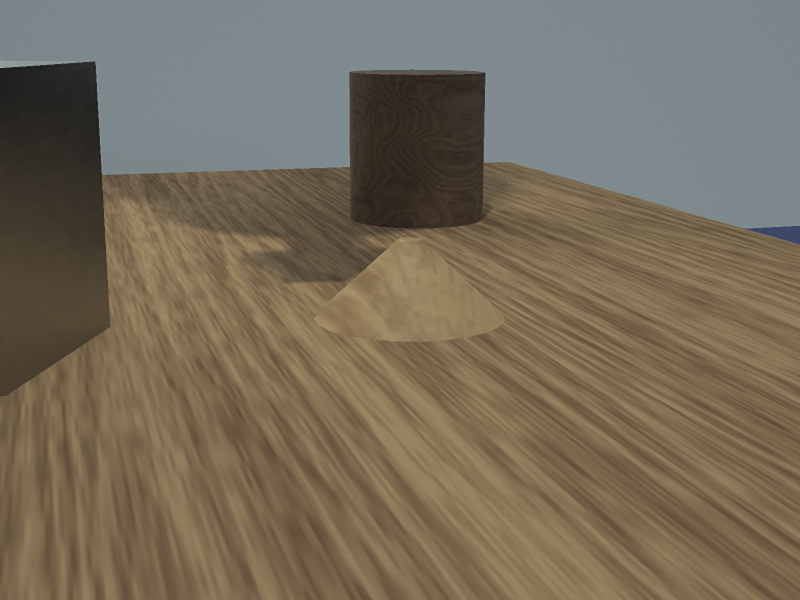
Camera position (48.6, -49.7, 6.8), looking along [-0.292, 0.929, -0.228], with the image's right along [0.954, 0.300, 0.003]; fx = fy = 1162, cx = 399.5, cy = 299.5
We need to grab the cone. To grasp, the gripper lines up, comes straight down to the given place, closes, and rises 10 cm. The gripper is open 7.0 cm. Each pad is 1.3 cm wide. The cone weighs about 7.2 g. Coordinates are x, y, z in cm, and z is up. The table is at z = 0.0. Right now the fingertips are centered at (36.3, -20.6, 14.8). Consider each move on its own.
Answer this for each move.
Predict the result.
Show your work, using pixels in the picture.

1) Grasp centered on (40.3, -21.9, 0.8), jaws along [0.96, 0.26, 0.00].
Open fingertips: (279, 267) and (554, 270)
Their height above the table: 0.8 cm
Way in: clear.
The fingers overlap it by 0.3 cm from their tips.
They meet a corner or a slope.
That's too steep for friction to hold.
Answer: It slips out as the fingers close.

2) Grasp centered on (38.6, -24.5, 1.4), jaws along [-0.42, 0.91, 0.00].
Open fingertips: (306, 236) and (325, 295)
Their height above the table: 1.4 cm
Way in: clear.
Between the pads: nothing. They close 0.8 cm short of it.
Answer: The fingers miss it, and close on air.
